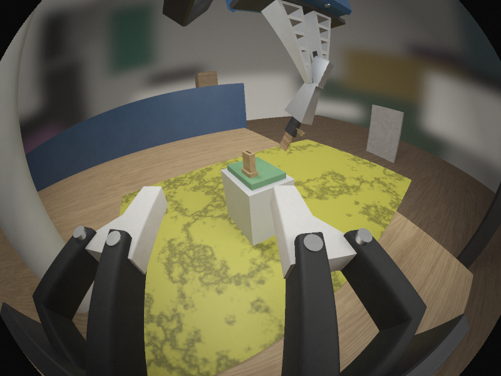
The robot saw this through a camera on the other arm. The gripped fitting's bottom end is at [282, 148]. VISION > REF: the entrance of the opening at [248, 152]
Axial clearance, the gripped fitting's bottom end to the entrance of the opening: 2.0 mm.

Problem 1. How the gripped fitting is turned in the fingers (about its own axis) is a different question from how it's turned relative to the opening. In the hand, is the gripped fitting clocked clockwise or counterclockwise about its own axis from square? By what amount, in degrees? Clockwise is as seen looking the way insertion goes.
Unclear from this view: somewhere between 46.0° clockwise and 1.0° counterclockwise. A closer look or another angle would help.
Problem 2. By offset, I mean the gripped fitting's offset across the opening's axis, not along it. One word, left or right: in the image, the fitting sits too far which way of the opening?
right
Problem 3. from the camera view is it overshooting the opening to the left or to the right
to the right
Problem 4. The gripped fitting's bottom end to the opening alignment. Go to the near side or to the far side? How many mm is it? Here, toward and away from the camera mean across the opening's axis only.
Hard to tell from this view: somewhere between 11.0 mm to the near side and 1.0 mm to the far side. A closer look or another angle would help.
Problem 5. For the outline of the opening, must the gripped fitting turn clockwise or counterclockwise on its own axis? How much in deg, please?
Can't tell exactly from this view: somewhere between 39.0° clockwise and 9.0° counterclockwise. I'd look again from closer, or from another side.
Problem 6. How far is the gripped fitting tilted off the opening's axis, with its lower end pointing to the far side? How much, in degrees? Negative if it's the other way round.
+11.6
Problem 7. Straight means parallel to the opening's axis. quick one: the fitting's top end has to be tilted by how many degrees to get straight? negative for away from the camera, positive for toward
-11.6°
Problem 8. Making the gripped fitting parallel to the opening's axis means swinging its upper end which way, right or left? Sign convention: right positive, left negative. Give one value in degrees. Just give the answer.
-21.7
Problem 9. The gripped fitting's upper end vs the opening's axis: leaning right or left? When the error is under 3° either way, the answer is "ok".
Right
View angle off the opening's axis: 70.6°
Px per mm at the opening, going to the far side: 0.4
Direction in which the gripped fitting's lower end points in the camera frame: [-0.30, 0.69, 0.66]
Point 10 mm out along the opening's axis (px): [247, 142]
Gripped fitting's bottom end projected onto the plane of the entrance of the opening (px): [282, 150]
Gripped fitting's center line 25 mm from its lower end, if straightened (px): [282, 122]
